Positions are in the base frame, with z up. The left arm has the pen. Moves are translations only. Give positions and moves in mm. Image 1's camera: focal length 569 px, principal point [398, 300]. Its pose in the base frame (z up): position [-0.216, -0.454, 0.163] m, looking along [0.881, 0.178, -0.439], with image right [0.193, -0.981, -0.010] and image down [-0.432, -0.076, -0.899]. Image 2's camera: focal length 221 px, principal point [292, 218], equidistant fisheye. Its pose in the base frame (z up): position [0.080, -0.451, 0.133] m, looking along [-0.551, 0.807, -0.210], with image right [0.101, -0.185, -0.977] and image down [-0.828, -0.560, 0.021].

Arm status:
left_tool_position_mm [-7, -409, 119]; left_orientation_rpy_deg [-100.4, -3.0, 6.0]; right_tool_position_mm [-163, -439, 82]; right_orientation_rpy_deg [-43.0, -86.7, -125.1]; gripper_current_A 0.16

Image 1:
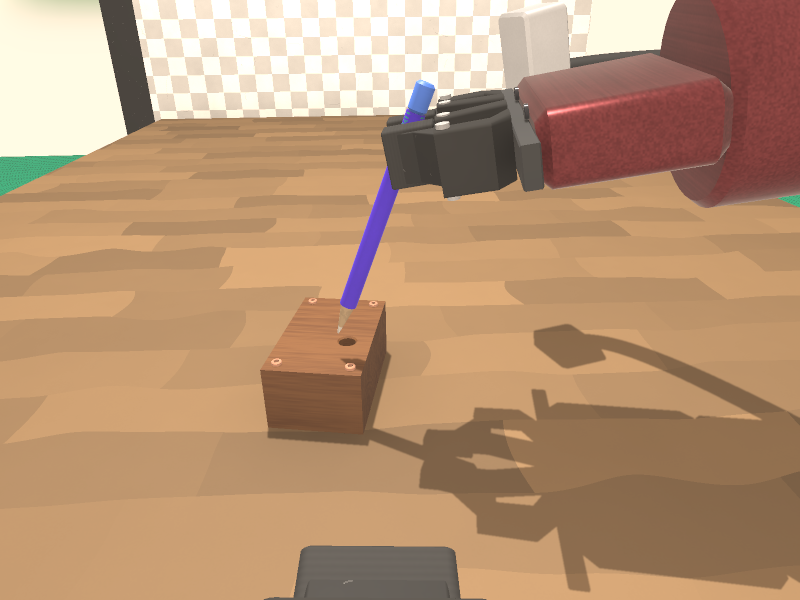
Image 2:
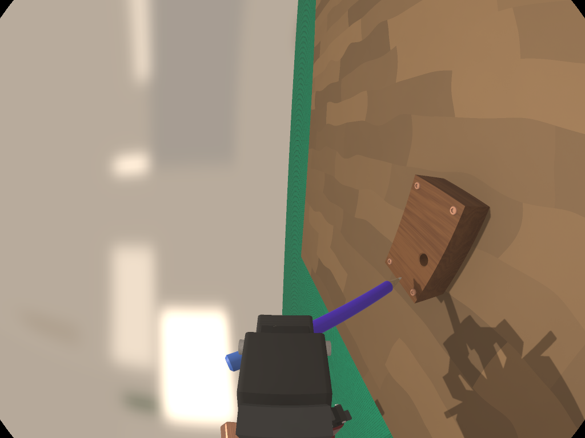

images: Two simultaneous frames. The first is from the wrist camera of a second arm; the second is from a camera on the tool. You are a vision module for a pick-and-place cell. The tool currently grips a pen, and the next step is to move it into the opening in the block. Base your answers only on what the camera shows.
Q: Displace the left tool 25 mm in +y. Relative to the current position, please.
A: [0, 25, 0]
